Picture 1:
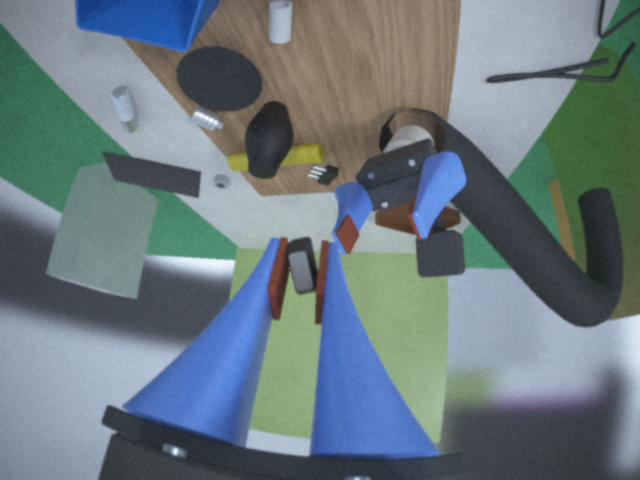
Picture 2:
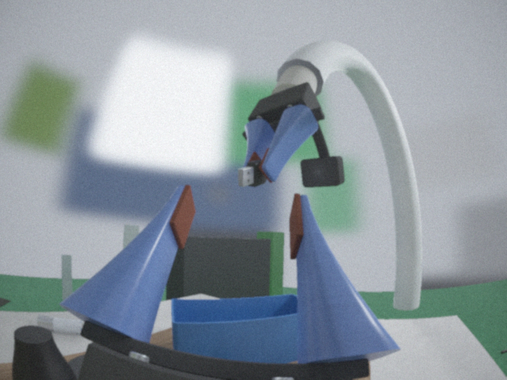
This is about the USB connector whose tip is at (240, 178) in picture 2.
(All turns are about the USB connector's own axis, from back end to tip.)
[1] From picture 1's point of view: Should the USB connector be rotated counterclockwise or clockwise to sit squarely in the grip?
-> Clockwise
